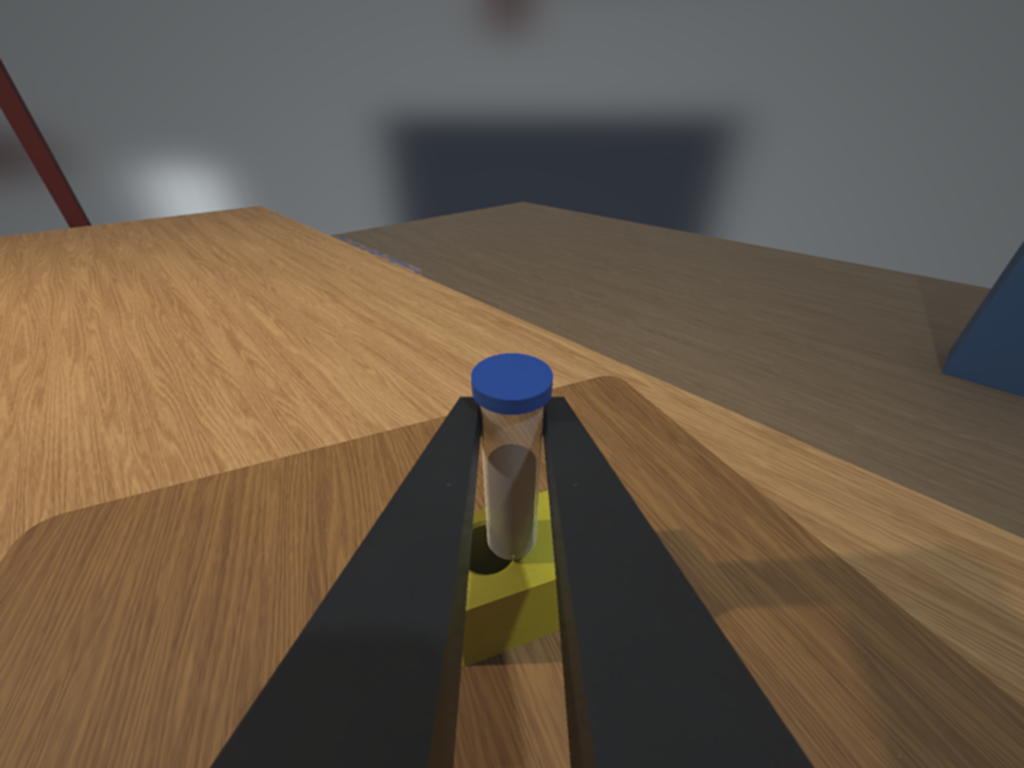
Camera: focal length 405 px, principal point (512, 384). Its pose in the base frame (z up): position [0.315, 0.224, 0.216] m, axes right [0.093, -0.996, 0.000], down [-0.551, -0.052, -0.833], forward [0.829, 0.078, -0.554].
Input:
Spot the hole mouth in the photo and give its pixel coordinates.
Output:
(487, 546)
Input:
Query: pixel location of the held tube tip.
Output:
(511, 538)
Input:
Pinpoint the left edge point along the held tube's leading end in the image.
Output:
(489, 539)
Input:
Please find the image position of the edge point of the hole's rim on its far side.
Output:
(487, 522)
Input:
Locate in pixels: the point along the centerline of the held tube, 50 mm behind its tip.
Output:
(511, 463)
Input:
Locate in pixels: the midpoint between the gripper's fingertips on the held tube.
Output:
(511, 411)
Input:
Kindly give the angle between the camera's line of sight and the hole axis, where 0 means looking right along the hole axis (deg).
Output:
35°
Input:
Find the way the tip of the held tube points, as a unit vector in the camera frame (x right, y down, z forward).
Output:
[0.00, 0.81, 0.59]
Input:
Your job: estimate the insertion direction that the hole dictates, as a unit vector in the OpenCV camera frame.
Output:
[0.00, 0.83, 0.55]
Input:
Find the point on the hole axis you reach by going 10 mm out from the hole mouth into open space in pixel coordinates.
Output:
(486, 532)
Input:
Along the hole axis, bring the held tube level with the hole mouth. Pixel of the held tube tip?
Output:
(511, 542)
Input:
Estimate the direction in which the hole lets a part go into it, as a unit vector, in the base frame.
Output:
[0.00, 0.00, -1.00]
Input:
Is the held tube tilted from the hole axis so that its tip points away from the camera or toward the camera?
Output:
Away
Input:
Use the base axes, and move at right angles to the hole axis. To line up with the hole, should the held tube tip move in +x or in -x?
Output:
-x
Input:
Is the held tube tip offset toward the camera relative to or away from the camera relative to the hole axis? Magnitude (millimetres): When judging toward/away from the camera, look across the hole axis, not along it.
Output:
Away, 1.6 mm
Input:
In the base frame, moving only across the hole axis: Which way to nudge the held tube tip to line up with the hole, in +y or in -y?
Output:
+y
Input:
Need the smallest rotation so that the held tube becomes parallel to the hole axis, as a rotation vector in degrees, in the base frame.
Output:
[0, 2, 0]
